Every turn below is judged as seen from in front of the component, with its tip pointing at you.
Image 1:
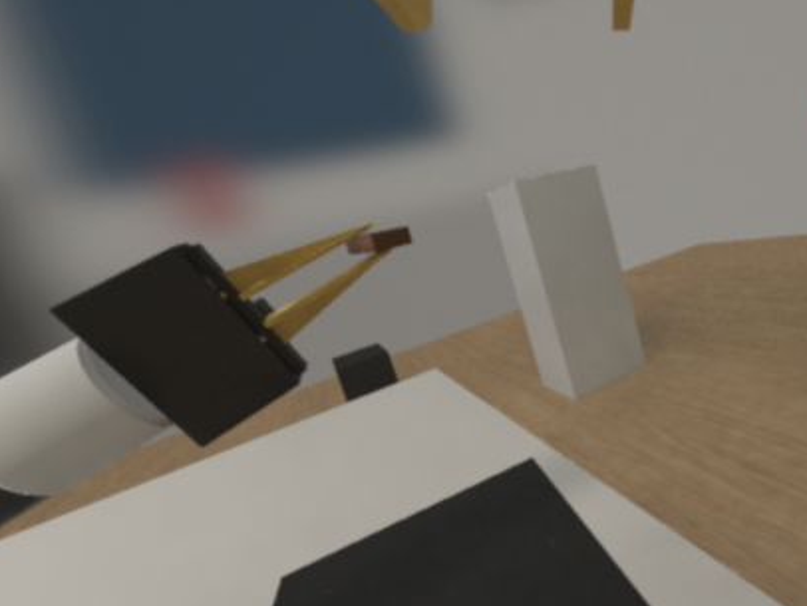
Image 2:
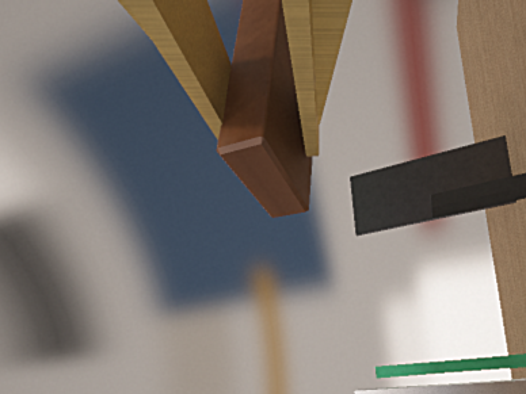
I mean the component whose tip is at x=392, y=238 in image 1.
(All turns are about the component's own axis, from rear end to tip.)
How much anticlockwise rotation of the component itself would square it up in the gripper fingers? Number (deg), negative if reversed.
19
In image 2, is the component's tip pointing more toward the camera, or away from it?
Away
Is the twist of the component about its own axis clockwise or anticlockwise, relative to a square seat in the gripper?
Clockwise
